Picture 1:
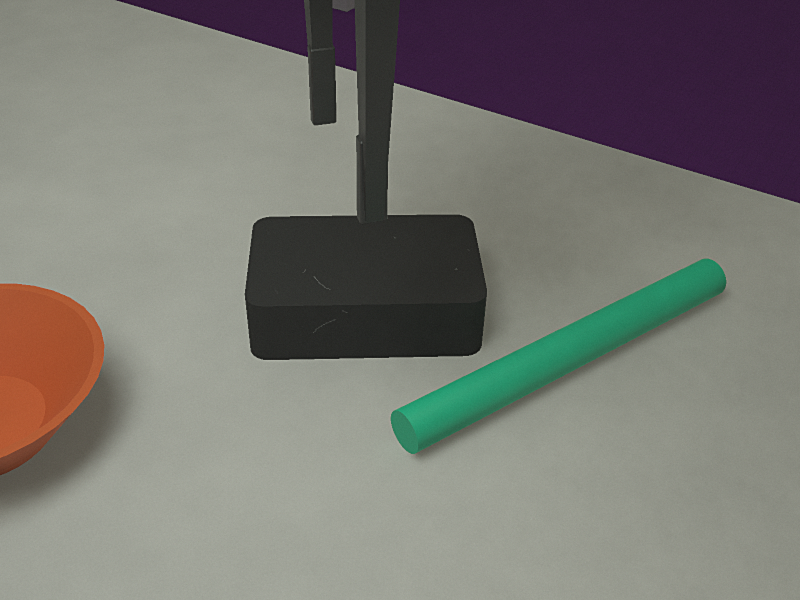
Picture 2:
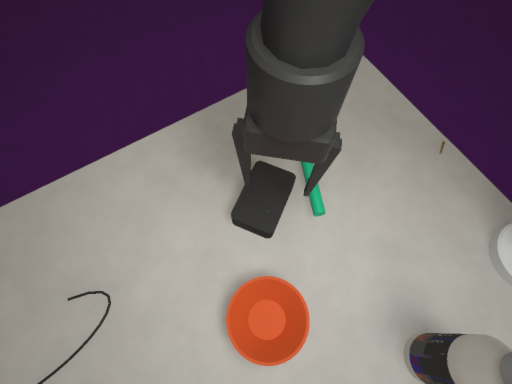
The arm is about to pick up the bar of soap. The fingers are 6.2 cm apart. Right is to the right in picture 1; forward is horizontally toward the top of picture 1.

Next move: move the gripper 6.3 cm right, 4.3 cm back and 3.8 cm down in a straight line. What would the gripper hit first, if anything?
Nothing
